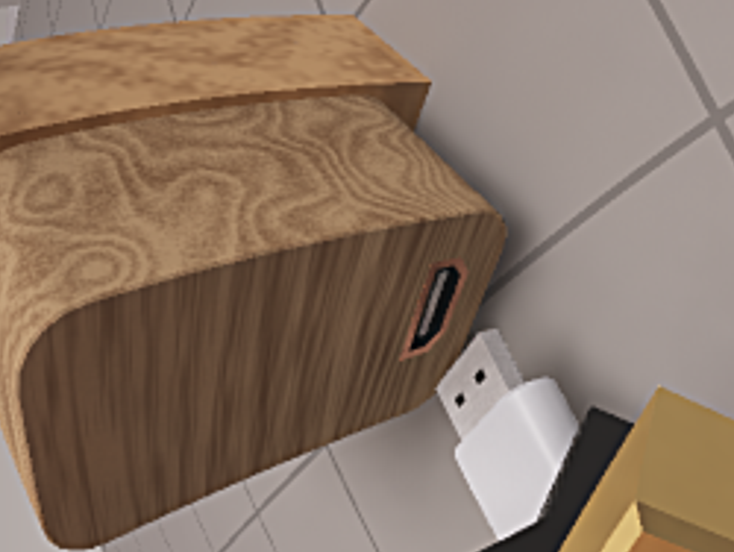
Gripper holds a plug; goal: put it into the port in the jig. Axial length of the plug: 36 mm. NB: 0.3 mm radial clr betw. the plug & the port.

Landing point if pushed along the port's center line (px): (427, 310)
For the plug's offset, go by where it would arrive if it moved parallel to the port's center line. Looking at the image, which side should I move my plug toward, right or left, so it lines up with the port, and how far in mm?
Right, 1.0 mm
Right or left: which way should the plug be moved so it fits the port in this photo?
right
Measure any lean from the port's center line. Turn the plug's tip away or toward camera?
away
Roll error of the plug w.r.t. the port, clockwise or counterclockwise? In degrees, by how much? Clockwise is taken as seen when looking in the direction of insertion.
Counterclockwise, 2°
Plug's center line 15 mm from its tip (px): (521, 457)
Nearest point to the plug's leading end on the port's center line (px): (477, 354)
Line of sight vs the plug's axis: 71°
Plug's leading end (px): (469, 356)
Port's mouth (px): (435, 308)
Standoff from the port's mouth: 9.8 mm
